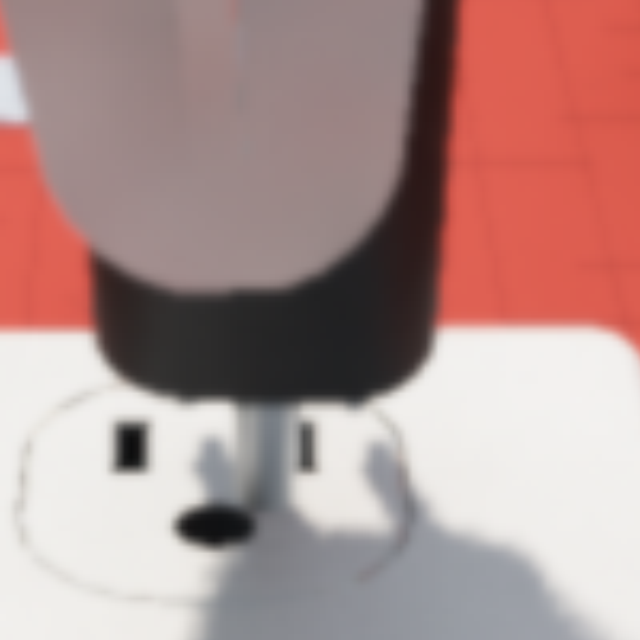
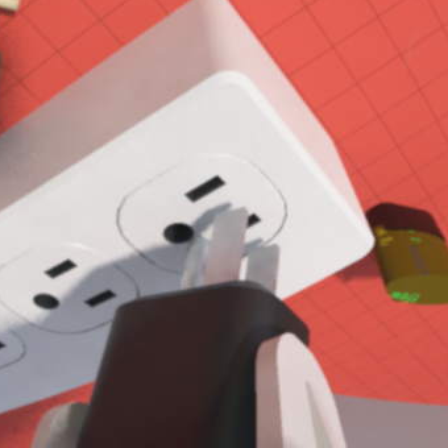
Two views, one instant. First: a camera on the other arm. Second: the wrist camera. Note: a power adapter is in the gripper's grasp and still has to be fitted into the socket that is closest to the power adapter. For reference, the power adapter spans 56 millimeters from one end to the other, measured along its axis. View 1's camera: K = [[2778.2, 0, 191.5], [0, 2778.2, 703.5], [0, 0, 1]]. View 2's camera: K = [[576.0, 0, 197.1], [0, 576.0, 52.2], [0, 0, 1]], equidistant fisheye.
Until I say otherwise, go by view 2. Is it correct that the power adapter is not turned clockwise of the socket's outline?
No
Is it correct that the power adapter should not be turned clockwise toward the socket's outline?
Yes
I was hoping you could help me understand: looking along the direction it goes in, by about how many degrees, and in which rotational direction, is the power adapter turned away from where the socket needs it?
3° clockwise
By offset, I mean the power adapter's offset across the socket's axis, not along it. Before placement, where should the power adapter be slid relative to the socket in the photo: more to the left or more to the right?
It should be slid more to the left.
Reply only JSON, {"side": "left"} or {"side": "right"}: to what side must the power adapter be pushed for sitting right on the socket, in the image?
{"side": "left"}
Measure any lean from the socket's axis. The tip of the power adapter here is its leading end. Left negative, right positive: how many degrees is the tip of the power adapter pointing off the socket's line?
14°
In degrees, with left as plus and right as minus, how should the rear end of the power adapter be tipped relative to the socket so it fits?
-14°
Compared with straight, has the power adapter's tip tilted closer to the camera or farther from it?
Closer to the camera.
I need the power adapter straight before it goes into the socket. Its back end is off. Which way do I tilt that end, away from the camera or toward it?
Toward the camera.
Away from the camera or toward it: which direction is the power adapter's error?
Away from the camera.
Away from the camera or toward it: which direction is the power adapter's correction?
Toward the camera.
